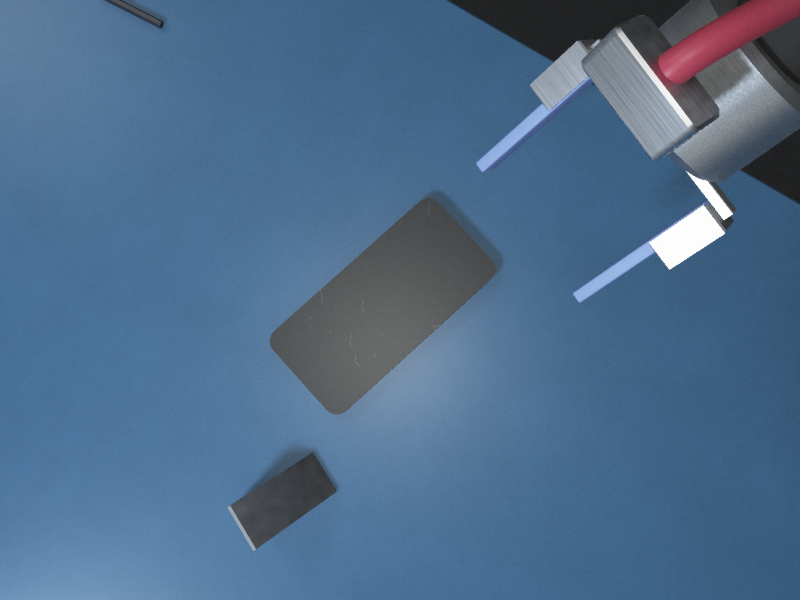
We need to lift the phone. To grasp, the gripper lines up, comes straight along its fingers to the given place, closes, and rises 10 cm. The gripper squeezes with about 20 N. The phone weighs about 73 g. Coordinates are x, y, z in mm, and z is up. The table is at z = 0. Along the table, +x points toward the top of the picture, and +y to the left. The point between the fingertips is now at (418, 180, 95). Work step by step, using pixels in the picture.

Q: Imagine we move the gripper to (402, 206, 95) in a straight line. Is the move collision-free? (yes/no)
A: Path of the gripper's tip: (532, 229) to (484, 257)
Height above the table: 95 mm to 95 mm
Nothing is in the way.
Answer: yes
